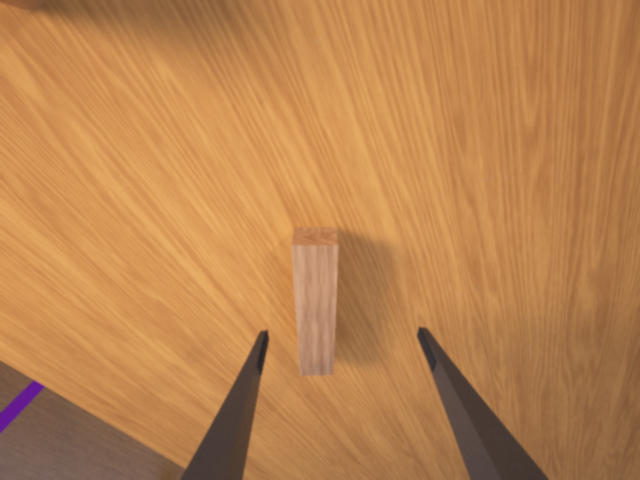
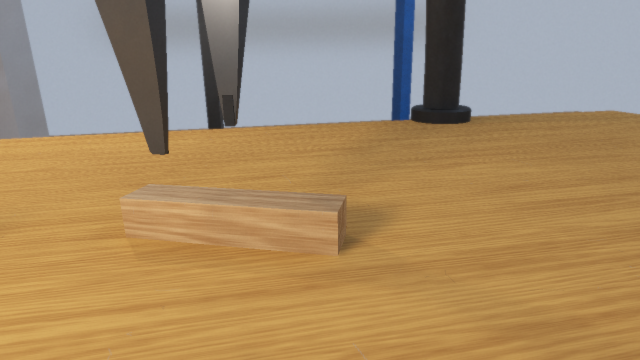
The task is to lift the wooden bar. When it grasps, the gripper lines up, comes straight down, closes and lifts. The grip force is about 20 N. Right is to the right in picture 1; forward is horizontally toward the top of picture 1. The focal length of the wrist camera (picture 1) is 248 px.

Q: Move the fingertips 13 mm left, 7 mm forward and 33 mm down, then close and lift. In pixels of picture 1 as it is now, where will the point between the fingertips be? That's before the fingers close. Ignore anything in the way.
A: (318, 283)

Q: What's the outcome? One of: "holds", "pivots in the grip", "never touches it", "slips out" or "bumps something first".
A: holds
